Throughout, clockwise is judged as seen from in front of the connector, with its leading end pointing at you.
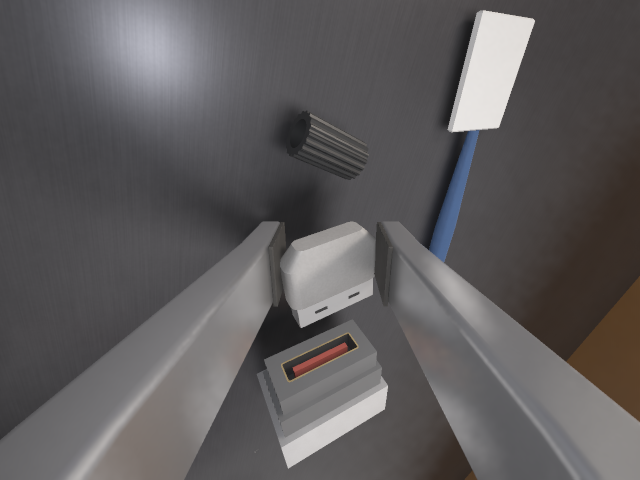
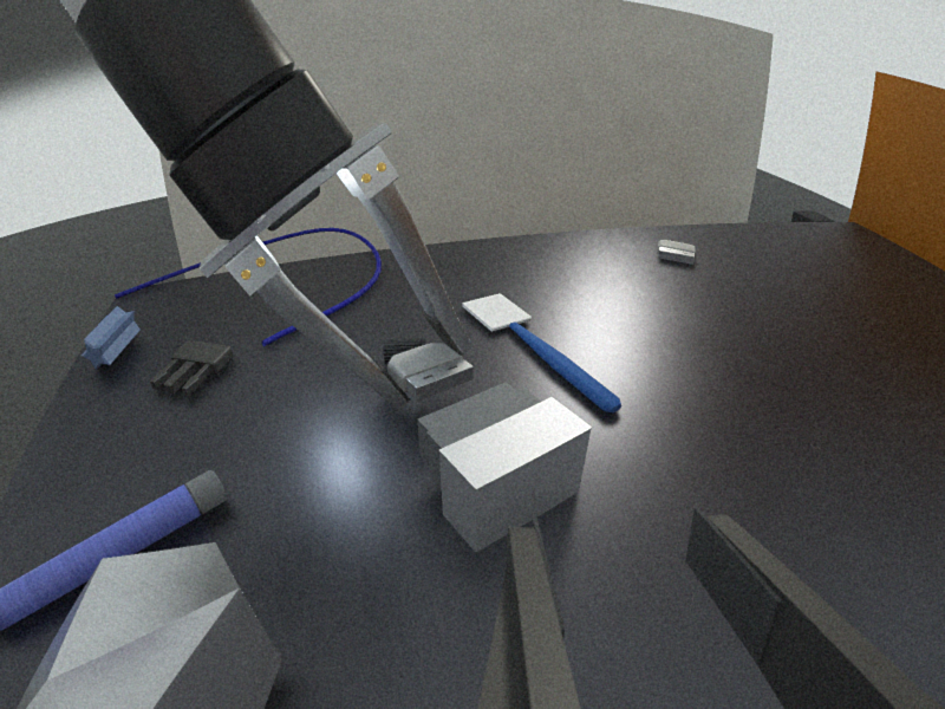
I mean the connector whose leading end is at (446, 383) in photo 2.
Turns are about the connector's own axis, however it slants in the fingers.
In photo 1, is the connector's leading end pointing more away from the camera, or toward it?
Away
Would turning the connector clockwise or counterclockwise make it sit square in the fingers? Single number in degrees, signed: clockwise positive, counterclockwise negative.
-29
